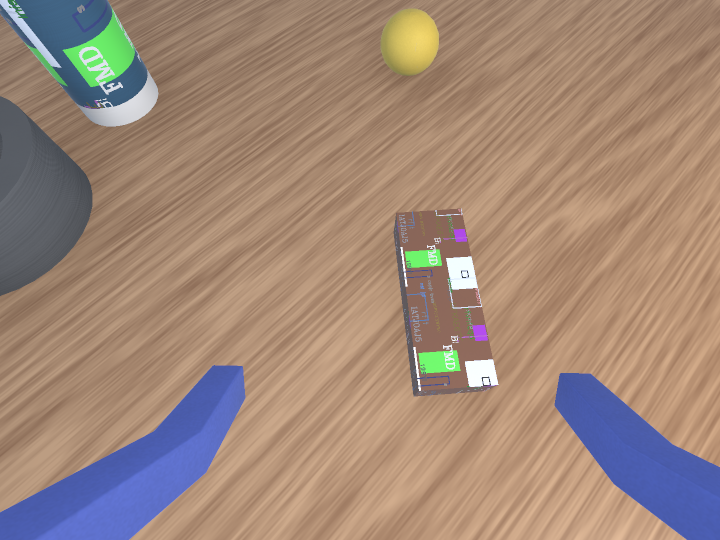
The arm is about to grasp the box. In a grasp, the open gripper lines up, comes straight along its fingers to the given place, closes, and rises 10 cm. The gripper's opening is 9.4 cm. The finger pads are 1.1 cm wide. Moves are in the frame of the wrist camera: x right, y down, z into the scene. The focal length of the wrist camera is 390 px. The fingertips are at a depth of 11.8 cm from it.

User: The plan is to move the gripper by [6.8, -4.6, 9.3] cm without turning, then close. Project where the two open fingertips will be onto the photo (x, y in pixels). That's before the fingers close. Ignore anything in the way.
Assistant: [420, 247] and [596, 250]

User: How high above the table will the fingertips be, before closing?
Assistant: 1.1 cm

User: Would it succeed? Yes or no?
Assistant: No

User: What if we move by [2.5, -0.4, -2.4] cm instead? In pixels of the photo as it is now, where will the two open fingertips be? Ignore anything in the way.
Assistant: [319, 394] and [714, 403]

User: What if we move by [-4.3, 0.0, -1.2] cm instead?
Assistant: [73, 395] and [418, 403]

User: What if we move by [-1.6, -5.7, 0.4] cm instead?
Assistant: [196, 197] and [499, 201]

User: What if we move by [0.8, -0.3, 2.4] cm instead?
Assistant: [285, 356] and [546, 362]

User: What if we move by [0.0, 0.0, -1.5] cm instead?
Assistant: [227, 399] and [585, 407]

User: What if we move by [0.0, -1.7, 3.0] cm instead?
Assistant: [267, 315] and [516, 320]

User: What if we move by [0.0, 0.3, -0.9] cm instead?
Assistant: [235, 402] and [572, 410]

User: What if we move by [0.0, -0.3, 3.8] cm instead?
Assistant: [272, 346] and [508, 351]
